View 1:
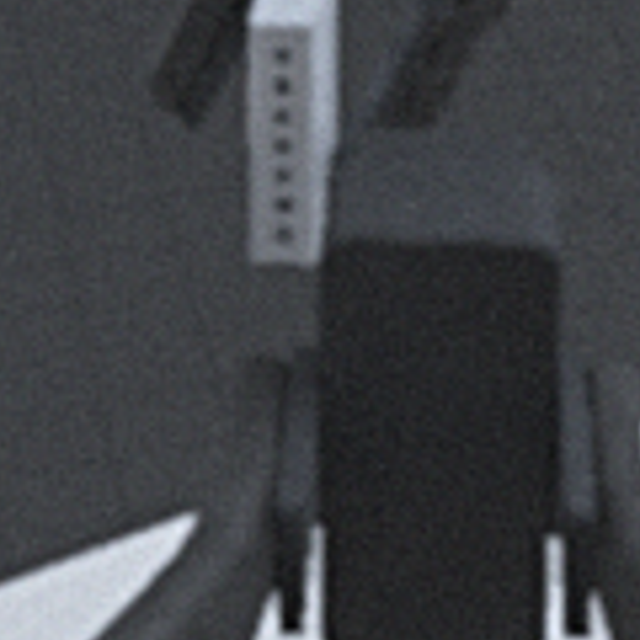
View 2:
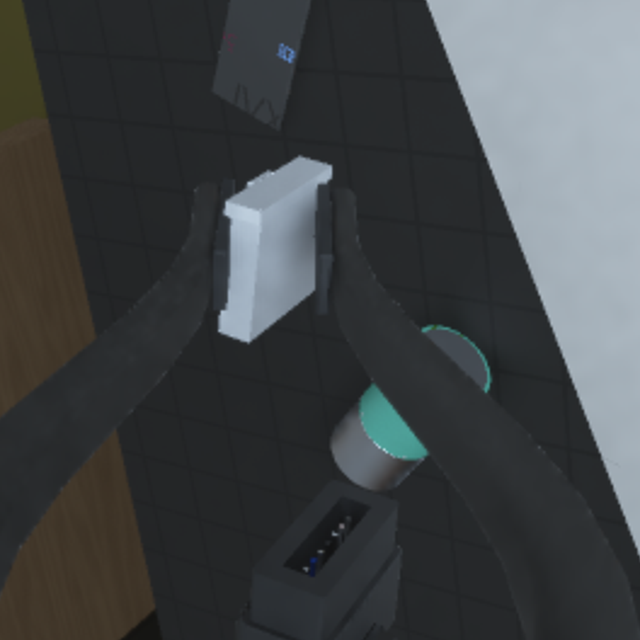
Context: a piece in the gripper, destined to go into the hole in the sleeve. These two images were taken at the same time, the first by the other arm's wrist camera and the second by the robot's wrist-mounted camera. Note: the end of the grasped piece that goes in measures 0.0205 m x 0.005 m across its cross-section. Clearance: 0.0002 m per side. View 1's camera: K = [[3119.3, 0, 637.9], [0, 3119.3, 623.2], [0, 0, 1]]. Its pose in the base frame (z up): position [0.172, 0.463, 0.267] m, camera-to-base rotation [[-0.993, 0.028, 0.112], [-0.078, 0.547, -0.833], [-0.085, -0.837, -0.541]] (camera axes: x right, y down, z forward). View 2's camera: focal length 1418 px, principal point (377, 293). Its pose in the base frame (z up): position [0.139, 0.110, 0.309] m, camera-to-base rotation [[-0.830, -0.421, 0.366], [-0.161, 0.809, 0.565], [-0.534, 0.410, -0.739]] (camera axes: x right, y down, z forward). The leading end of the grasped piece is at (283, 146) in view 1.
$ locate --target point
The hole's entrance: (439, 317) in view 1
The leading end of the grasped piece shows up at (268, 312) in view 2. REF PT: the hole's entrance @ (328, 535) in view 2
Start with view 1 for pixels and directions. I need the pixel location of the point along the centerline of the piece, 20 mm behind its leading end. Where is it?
(301, 75)

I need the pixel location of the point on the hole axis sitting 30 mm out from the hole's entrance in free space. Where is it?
(441, 171)

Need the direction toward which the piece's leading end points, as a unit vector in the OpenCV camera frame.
[0.02, 0.45, -0.89]

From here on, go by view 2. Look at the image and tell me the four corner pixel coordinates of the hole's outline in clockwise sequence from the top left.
(342, 496), (372, 506), (314, 577), (282, 565)

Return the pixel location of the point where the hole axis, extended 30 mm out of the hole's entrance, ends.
(343, 369)

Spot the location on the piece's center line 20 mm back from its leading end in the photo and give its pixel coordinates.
(280, 187)

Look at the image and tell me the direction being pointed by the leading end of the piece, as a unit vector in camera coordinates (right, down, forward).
[-0.12, 0.89, 0.44]

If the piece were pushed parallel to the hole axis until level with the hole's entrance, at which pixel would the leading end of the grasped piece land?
(256, 508)

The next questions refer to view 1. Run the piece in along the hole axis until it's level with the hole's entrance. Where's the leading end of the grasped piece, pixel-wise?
(257, 315)

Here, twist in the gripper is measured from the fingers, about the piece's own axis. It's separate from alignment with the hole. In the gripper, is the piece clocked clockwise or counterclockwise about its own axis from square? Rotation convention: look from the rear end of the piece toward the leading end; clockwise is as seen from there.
clockwise

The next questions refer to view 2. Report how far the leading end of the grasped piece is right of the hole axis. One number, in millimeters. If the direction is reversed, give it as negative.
-11.6
